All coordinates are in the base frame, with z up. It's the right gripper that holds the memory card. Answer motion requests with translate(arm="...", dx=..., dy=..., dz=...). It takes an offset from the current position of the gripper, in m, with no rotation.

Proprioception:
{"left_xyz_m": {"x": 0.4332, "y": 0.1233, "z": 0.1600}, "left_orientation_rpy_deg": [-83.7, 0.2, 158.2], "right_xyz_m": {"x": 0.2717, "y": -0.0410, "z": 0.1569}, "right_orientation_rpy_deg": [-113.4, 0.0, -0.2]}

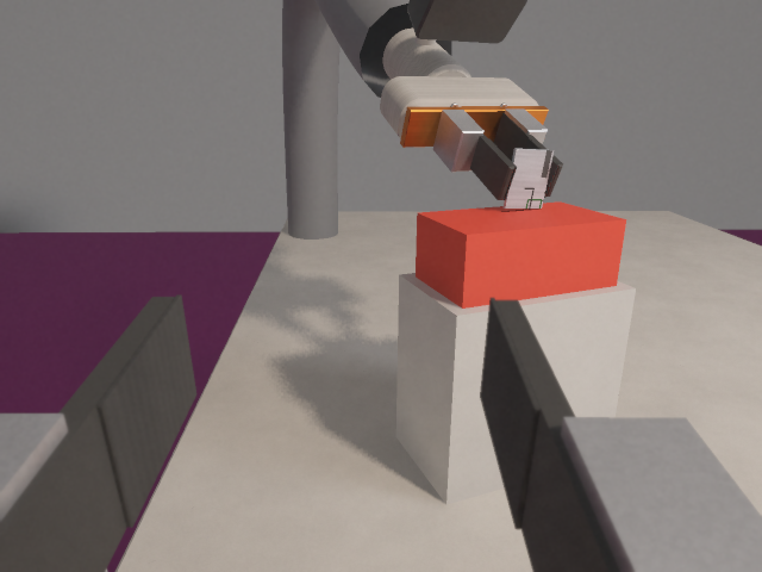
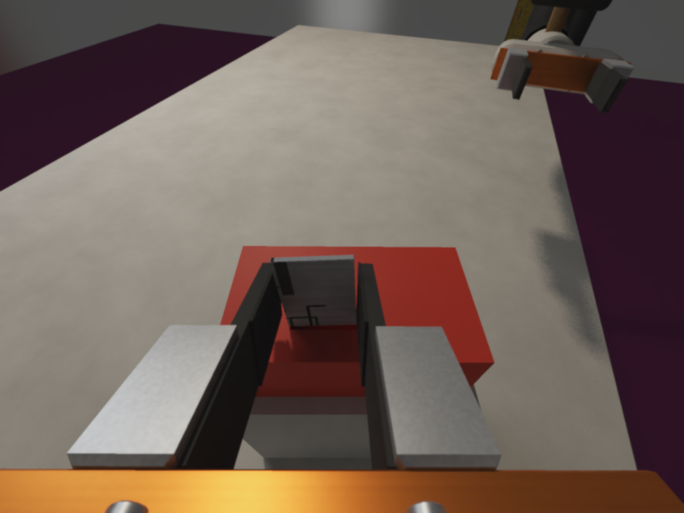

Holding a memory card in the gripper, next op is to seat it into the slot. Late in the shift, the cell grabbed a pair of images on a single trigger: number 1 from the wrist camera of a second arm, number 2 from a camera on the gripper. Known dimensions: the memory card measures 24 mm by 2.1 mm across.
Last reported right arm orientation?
[-113.4, 0.0, -0.2]
